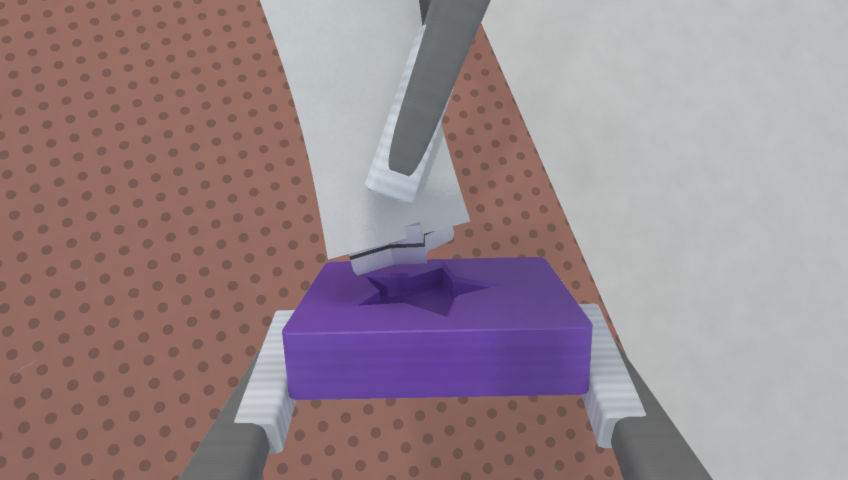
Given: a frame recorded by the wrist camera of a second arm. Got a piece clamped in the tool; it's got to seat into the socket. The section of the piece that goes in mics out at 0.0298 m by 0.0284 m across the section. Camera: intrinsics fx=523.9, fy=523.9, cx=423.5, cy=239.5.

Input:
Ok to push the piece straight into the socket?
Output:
Not yet. Swing the piece's rear end 11° right, pivoting on its leading end. Roll it 13° clockwise, as seen from its rear end. Move the piece 5 mm right and 3 mm closer to the camera. Then guide it straight in.
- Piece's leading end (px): (399, 253)
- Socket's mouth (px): (420, 286)
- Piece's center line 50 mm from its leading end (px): (351, 58)
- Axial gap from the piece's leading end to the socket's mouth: 8 mm
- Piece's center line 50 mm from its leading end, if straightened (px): (390, 54)
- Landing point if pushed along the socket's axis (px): (400, 282)
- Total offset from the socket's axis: 6 mm
